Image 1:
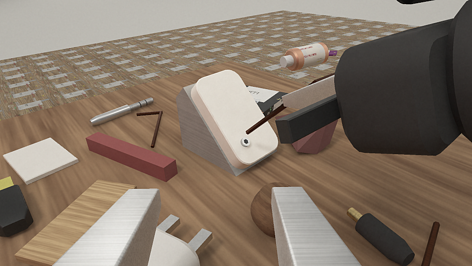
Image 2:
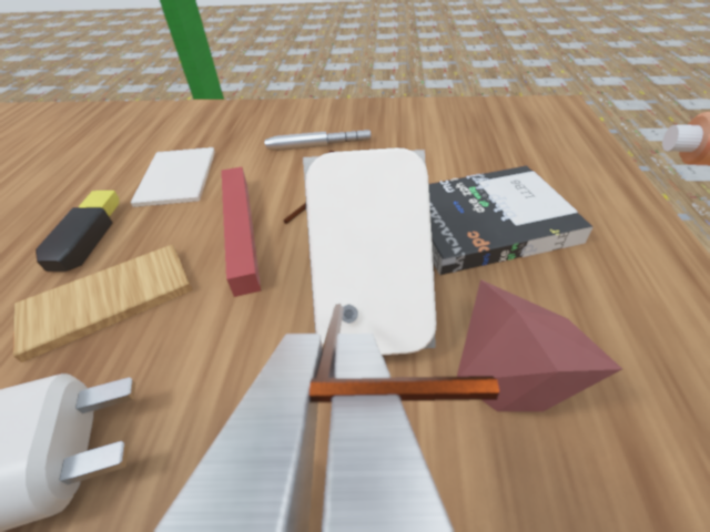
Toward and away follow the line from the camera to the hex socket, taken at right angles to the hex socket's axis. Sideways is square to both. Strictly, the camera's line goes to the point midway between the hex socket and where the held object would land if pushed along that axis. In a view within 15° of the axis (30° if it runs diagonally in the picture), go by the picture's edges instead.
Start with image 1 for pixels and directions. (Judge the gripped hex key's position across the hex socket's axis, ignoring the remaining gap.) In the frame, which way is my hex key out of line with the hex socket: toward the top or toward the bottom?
top
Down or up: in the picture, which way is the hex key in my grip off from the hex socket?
up
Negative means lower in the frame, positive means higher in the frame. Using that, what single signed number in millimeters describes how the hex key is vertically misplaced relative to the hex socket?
+4.4 mm
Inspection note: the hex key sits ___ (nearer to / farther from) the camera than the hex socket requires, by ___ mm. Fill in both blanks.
Nearer to, 2.6 mm
